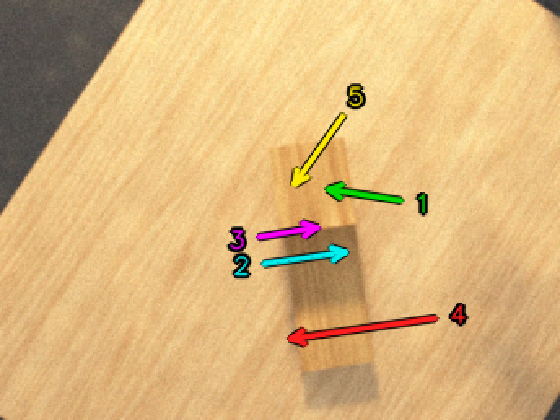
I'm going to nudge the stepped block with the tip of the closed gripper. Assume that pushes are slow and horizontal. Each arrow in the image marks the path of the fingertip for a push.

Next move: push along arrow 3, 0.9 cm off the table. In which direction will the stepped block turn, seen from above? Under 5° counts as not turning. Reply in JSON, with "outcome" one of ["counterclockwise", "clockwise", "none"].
{"outcome": "none"}
